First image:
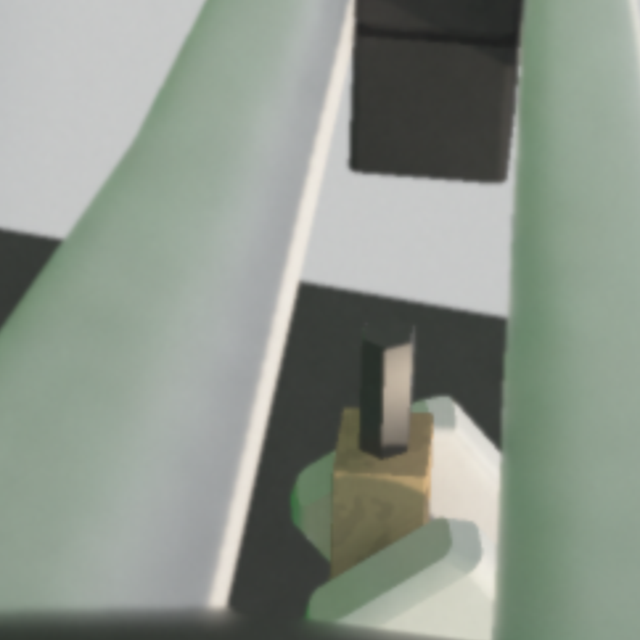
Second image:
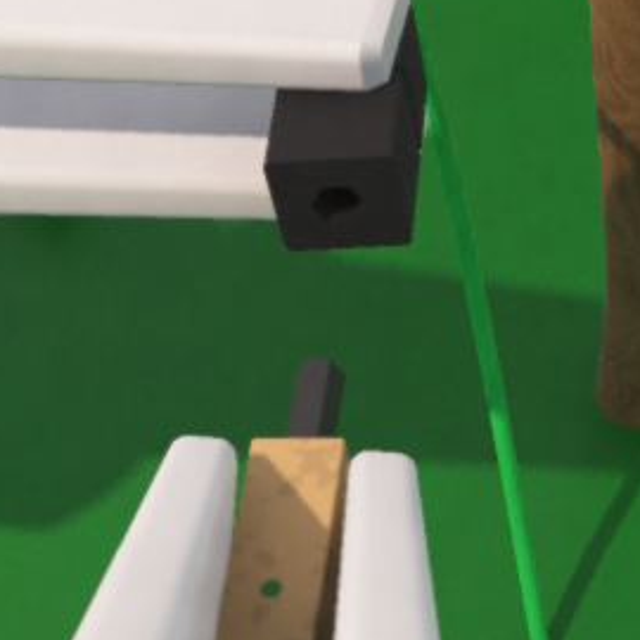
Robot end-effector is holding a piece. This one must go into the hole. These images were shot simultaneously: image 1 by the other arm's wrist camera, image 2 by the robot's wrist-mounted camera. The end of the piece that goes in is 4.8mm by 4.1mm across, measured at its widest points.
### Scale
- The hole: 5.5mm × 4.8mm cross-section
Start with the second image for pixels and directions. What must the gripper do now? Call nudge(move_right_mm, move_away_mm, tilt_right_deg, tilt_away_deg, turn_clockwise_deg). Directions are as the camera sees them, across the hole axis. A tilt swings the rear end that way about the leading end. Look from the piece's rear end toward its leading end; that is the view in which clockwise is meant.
nudge(-0.5, -2.9, 2, 0, -1)
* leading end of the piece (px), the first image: (388, 332)
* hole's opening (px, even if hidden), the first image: (434, 133)
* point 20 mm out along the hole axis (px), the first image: (424, 340)
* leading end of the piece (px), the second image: (321, 373)
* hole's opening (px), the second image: (338, 205)
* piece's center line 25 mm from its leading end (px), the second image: (283, 595)
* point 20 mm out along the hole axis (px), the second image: (317, 359)
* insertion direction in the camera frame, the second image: [0.07, -0.77, 0.64]
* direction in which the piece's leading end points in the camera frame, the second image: [0.10, -0.76, 0.64]
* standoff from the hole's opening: 19.2 mm
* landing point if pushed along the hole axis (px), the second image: (340, 226)
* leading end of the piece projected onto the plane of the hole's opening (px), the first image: (397, 132)
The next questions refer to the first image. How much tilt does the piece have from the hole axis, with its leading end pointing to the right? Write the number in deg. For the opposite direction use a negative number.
0
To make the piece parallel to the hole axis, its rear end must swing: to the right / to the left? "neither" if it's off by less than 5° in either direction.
neither
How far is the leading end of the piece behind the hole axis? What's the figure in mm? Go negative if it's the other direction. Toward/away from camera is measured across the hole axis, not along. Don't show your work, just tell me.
-0.1
